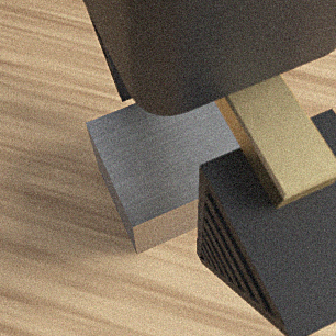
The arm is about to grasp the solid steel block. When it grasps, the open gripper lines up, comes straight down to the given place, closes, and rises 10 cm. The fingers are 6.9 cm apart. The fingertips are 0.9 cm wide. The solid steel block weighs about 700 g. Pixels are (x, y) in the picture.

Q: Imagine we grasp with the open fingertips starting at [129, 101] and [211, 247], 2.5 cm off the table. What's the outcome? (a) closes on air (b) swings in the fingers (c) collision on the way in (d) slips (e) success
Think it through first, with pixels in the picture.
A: Way in: clear.
The fingers overlap it by 2.1 cm from their tips.
Width at the pads: 4.2 cm
Once gripped, the pads press on it head-on.
Weight: about 700 g
Center of mass: [167, 171], 0.1 cm horizontally from the middle of where it's gripped
The pads can hold that.
Answer: e
